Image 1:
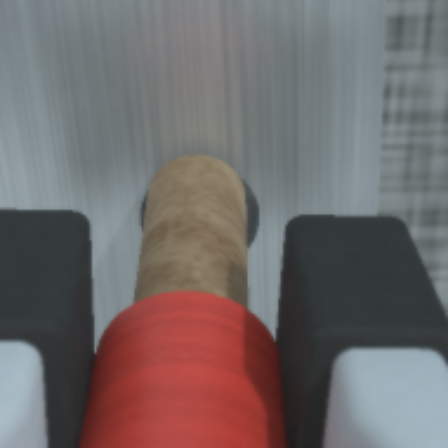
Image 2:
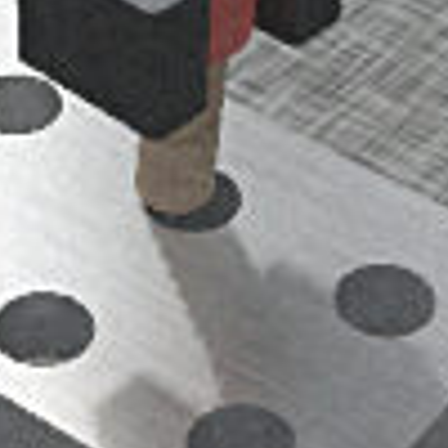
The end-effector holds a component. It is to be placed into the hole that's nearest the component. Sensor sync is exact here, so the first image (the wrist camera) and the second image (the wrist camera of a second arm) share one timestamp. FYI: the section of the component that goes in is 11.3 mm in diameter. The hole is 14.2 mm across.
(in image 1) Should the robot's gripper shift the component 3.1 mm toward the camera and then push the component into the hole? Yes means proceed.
No. That move goes the wrong way. Swing the component's rear end 4° toward the camera, pivoting on its leading end. Shift the component 3.1 mm away from the camera. Then slide it straight in.
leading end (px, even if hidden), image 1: (196, 196)
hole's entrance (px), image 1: (199, 218)
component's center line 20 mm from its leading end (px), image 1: (191, 294)
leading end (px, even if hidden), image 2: (173, 186)
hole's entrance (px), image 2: (191, 198)
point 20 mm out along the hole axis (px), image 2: (195, 90)
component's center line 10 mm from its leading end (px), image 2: (178, 137)
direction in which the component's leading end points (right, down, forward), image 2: [-0.07, 0.78, 0.63]
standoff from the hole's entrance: 0.6 mm
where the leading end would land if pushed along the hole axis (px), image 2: (173, 189)
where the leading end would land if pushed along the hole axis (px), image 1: (196, 194)
